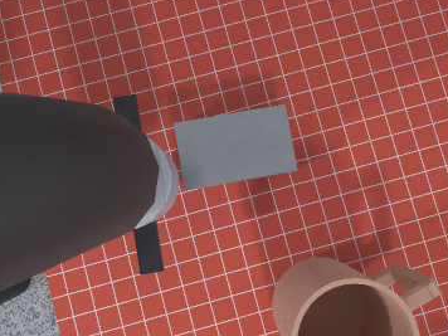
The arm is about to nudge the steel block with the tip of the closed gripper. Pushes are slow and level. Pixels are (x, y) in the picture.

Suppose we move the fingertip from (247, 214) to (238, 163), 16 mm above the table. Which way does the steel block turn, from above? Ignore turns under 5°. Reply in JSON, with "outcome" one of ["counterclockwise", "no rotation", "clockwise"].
{"outcome": "no rotation"}
